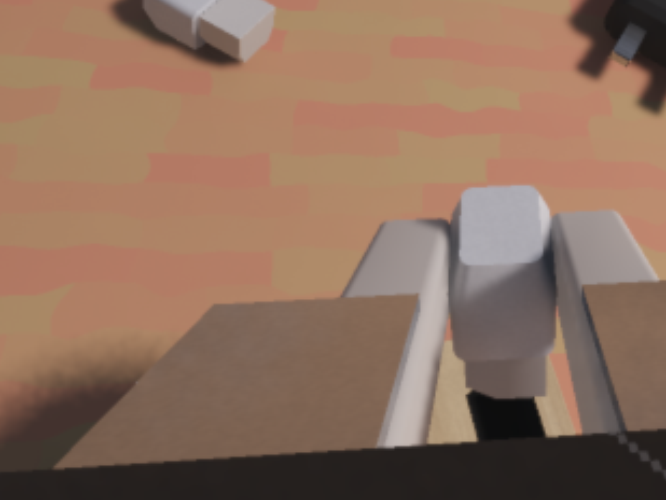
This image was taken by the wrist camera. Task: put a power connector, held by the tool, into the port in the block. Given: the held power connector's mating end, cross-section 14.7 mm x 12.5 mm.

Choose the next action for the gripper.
Swing the power connector's upper end 15.5° to the right and 11.4° toward the bottom of the picture, pivoting on its lower end. Roll it 18.6° anticlockwise, as seen from its upper end. Move the power connector 6.9 mm to the right and 0.5 mm toward the bottom of the picture. Then guide it straight in.
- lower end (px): [504, 355]
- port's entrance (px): [505, 414]
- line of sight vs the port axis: 21.7°
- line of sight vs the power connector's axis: 32.0°
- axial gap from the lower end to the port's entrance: 26.6 mm
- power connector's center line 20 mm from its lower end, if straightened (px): [538, 303]
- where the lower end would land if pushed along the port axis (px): [469, 408]
